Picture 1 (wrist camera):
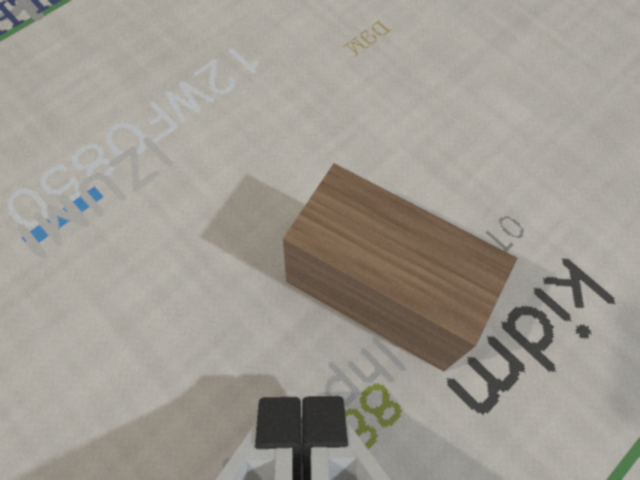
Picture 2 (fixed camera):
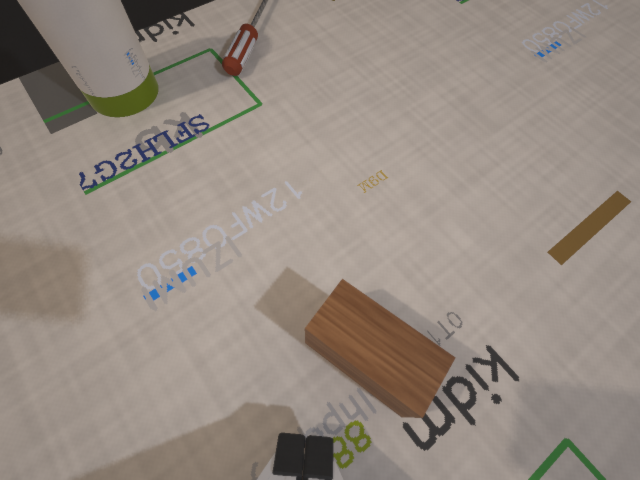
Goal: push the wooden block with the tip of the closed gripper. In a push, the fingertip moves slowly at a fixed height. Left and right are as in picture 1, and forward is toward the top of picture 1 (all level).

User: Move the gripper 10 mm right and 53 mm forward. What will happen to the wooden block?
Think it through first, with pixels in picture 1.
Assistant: The push goes from [301, 428] to [342, 224].
In picture 1, it goes mostly up.
The center of mass is at [390, 271].
The push's line passes left of the center of mass.
Pushing up, left of the center of mass, turns it clockwise.
Answer: It slides, and turns clockwise by about 40° (seen from above).
